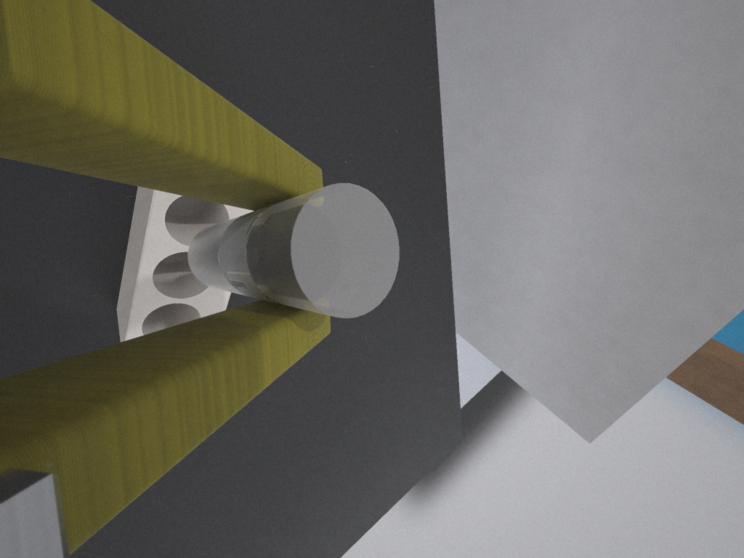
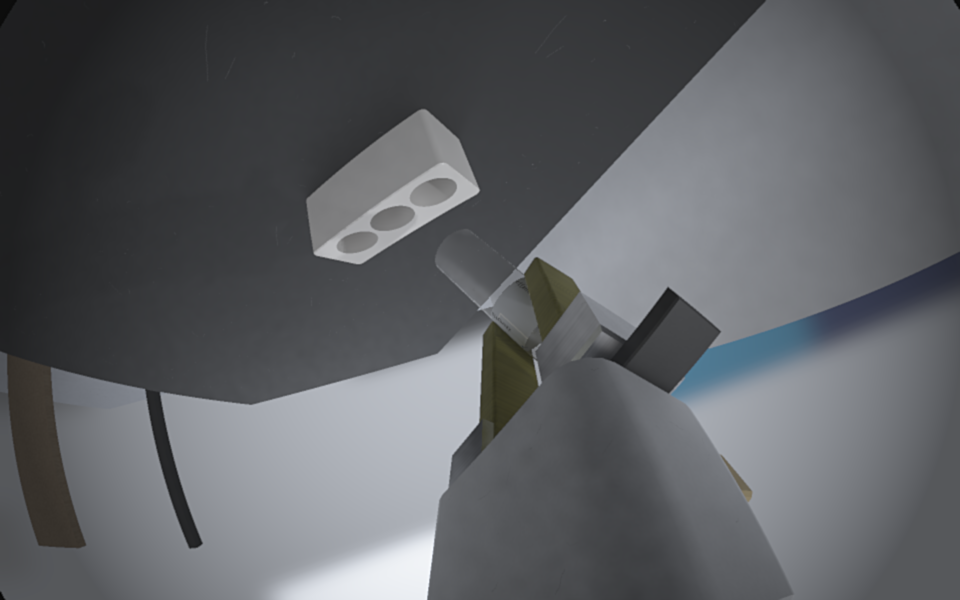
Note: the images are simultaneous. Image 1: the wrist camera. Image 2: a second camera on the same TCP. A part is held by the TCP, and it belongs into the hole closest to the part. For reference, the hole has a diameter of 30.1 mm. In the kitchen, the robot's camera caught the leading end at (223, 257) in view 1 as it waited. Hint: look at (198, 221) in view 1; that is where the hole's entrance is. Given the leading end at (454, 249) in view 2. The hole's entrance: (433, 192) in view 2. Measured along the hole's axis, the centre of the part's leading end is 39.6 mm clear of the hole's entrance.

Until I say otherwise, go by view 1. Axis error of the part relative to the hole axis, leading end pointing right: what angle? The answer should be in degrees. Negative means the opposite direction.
-14
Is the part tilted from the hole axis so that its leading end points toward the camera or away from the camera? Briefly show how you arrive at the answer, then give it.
Leading end at (223, 257)
50 mm back along its center line: (268, 255)
If it were straight, that would be at (264, 327)
The difference has a component of 49.3 px toward the camera
At about 2.31 px/mm, that's 49.3 / 2.31 = 21.3 mm
Its back end leans asin(21.3 / 50) = 25° that way, so its leading end points away from the camera
Answer: Away
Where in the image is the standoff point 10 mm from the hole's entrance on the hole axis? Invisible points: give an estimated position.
(203, 229)
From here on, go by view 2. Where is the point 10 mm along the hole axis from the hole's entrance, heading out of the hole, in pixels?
(438, 206)
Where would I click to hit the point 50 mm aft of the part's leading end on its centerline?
(515, 303)
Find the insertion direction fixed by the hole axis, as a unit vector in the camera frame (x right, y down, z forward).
[-0.33, -0.93, 0.19]
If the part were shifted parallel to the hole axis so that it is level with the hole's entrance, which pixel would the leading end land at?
(435, 193)
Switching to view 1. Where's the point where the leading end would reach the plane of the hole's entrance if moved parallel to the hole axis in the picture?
(201, 220)
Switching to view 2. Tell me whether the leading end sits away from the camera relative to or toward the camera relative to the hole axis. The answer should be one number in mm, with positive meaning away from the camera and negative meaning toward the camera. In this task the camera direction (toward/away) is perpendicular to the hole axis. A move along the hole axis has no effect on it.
1.0
